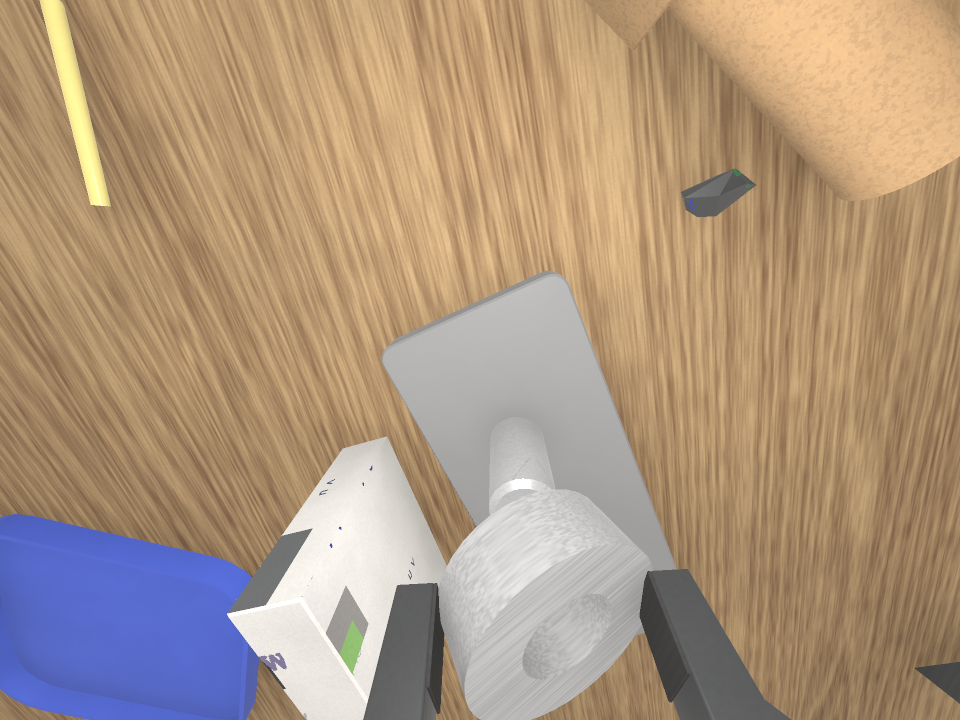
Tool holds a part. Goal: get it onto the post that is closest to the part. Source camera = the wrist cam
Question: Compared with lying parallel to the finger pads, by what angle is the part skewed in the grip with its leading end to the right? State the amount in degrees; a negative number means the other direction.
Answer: -23
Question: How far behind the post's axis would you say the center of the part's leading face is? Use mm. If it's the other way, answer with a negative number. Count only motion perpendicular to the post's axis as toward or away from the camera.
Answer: 0.3
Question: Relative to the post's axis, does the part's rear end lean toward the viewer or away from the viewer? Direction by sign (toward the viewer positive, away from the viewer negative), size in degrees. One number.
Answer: -4
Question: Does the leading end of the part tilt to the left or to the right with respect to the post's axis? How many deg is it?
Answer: Left, 25°
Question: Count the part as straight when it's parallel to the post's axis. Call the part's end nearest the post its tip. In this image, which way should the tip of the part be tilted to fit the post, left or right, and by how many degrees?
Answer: Right, 25 degrees
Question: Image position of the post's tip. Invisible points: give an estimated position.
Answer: [524, 512]
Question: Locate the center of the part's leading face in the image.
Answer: [526, 568]
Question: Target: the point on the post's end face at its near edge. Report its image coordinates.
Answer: [521, 488]
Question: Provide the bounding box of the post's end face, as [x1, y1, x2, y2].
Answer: [495, 488, 553, 535]
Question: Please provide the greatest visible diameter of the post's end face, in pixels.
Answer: 58 px
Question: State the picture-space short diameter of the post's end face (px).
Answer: 47 px
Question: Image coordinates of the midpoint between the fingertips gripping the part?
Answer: [540, 594]
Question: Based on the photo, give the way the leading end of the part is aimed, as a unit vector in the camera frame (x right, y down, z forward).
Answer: [-0.39, -0.32, 0.86]
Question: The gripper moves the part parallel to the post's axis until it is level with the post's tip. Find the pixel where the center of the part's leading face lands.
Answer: [521, 513]
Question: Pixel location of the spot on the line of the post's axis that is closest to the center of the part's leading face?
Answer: [530, 567]
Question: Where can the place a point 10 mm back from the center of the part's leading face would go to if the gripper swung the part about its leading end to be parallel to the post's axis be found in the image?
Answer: [530, 611]
